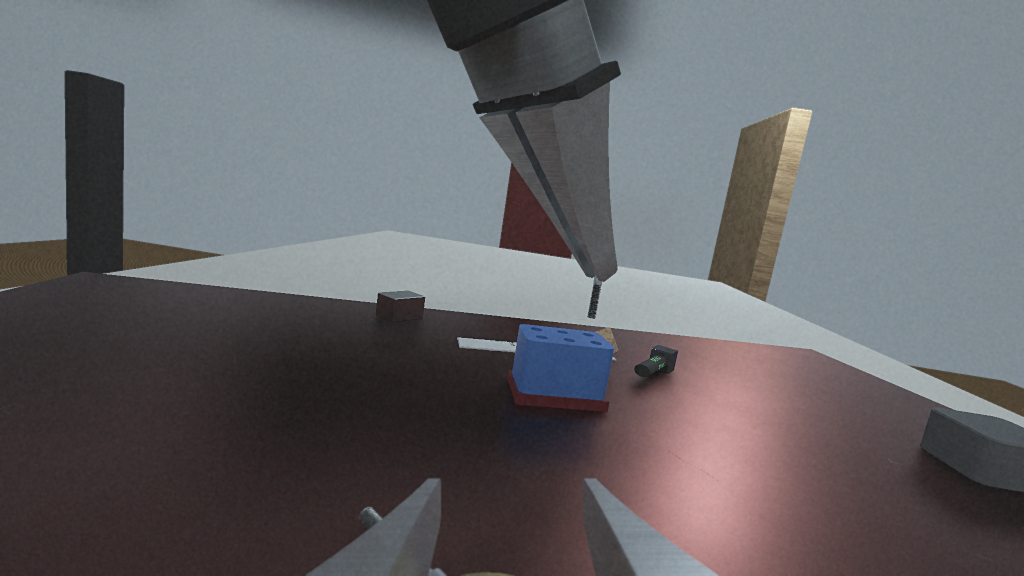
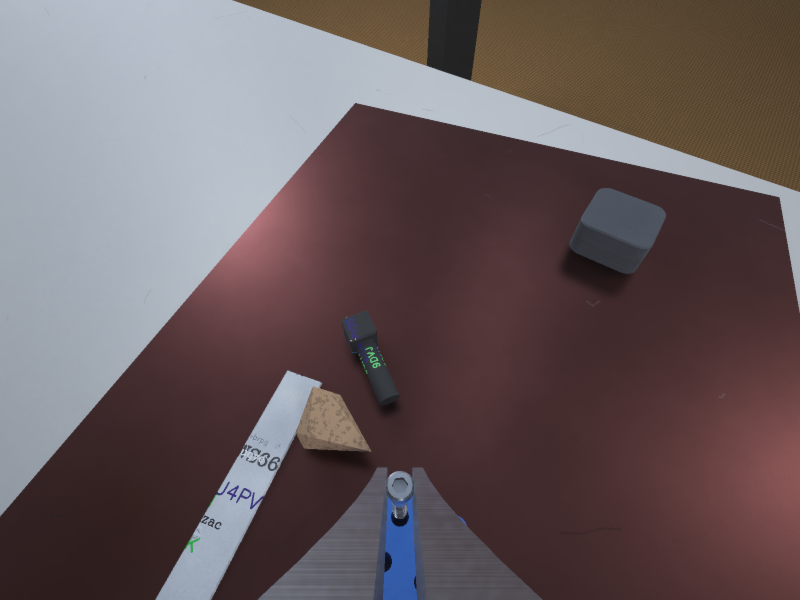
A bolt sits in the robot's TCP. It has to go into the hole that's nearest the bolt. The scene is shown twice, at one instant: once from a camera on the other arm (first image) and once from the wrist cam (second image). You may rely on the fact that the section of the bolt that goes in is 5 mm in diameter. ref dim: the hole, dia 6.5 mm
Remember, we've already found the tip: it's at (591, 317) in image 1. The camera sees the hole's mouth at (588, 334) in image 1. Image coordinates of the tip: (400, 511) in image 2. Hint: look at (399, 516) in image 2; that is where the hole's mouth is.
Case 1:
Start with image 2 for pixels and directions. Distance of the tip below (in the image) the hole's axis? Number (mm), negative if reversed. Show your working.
Tip at (400, 511), hole at (399, 516)
Gap along the axis ≈ 10.1 mm
Pushed straight in, it lands at (400, 516)
Its miss has a component of 0.1 px toward the top of the picture
Scale that way ≈ 3.06 px/mm
Offset = 0.1 / 3.06 = 0.0 mm
Answer: 0.0
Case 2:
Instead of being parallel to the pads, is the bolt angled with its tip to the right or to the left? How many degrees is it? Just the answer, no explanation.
0°
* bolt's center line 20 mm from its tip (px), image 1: (597, 283)
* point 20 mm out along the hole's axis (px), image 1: (594, 300)
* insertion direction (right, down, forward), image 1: [-0.15, 0.97, 0.18]
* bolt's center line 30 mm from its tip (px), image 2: (400, 491)
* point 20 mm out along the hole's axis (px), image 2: (399, 505)
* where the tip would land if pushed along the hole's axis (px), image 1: (588, 334)
